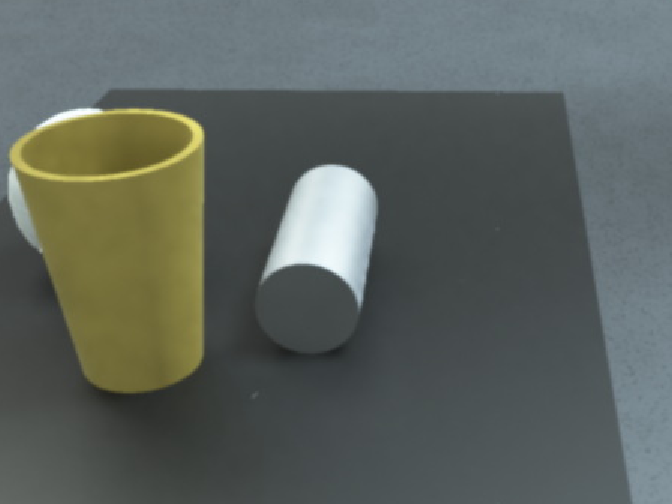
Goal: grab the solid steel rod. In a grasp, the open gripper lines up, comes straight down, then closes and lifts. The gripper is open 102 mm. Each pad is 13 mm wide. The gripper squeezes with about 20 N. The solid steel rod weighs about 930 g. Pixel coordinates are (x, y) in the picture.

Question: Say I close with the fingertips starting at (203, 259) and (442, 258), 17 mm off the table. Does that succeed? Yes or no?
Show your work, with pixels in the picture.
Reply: Way in: clear.
The fingers overlap it by 23 mm from their tips.
Width at the pads: 40 mm
Once gripped, the pads press on it head-on.
Weight: about 930 g
Center of mass: (321, 252), 0 mm horizontally from the middle of where it's gripped
The pads can hold that.
Answer: Yes
